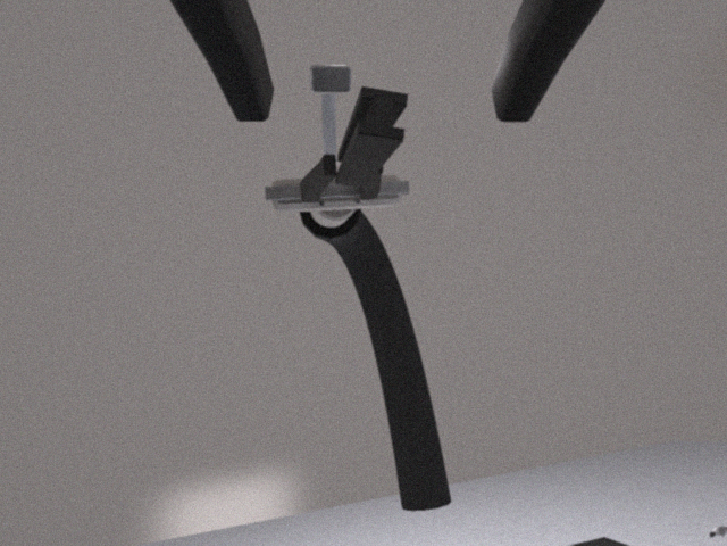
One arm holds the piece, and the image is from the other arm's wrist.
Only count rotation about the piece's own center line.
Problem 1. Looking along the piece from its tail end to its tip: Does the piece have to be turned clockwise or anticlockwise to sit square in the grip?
clockwise
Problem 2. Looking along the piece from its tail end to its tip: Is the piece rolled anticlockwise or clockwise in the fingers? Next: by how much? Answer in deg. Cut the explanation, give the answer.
10° anticlockwise
